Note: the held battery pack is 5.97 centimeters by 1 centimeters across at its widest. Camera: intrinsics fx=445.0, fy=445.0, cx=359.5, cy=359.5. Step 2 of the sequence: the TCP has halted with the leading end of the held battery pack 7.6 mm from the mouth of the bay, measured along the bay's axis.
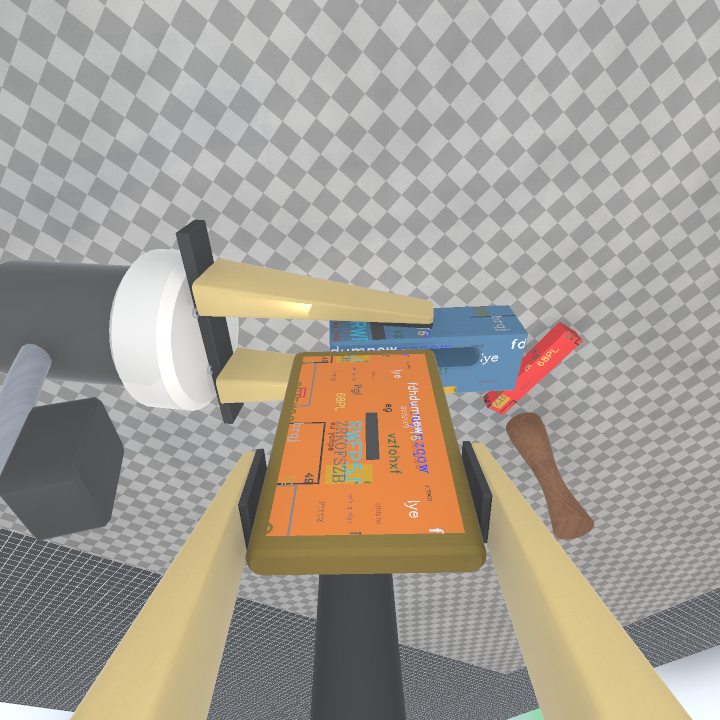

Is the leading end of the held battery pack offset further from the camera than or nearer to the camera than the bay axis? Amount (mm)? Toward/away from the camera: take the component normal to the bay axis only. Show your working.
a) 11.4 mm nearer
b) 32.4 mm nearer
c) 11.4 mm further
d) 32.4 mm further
Leading end at [364, 359], bay at [414, 360]
Gap along the axis ≈ 7.6 mm
Pushed straight in, it lands at [363, 349]
Its miss has a component of 20.9 px nearer to the camera
Scale that way ≈ 1.83 px/mm
Offset = 20.9 / 1.83 = 11.4 mm
Answer: a

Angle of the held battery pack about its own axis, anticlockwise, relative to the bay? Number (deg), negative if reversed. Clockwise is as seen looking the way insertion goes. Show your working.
Across its leading end, its midline runs from [297, 360] to [431, 357]
Matched to the bay, that would run from [297, 359] to [431, 358]
So it's rolled about 1° anticlockwise
Answer: +1

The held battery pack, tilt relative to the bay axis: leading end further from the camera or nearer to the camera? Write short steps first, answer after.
If it were straight, the held battery pack would be seen about 35° from end-on
It's seen about 32° from end-on
Its rear end leans 35 - 32 = 3° nearer to the camera, so its leading end points further from the camera
Answer: further

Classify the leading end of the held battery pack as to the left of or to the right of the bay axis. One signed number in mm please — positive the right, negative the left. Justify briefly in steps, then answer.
Leading end at [364, 359], bay at [414, 360]
Gap along the axis ≈ 7.6 mm
Pushed straight in, it lands at [363, 349]
Its miss has a component of 48.0 px to the left
Scale that way ≈ 2.25 px/mm
Offset = 48.0 / 2.25 = 21.3 mm
Answer: -21.3

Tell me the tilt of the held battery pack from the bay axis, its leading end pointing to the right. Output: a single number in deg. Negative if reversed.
+3

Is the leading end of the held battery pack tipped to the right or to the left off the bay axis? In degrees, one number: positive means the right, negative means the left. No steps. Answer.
+3

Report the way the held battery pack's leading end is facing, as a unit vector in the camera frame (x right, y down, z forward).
[0.00, -0.54, 0.84]
